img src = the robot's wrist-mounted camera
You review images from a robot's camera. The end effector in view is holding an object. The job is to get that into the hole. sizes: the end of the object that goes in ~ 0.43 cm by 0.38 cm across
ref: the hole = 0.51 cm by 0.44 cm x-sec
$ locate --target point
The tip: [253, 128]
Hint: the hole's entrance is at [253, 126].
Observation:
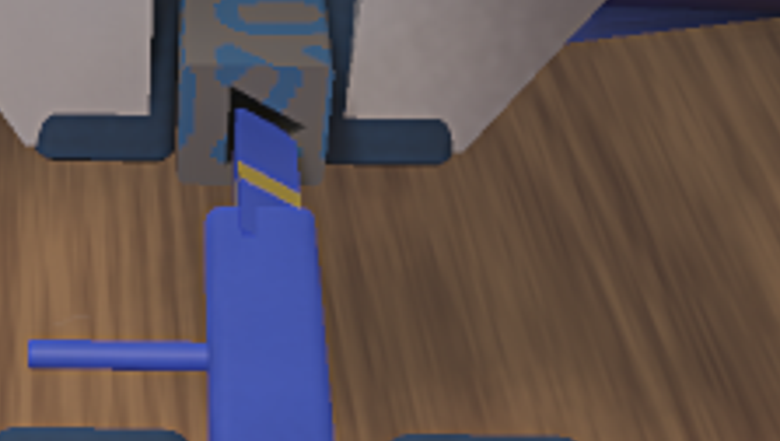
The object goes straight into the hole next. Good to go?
Yes. It's lined up and straight, so slide it straight in.
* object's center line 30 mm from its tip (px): [271, 437]

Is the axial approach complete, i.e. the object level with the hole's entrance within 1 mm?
yes
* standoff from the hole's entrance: 0 mm
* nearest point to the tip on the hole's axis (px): [253, 128]
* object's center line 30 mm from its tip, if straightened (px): [271, 437]
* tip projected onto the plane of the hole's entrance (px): [253, 126]
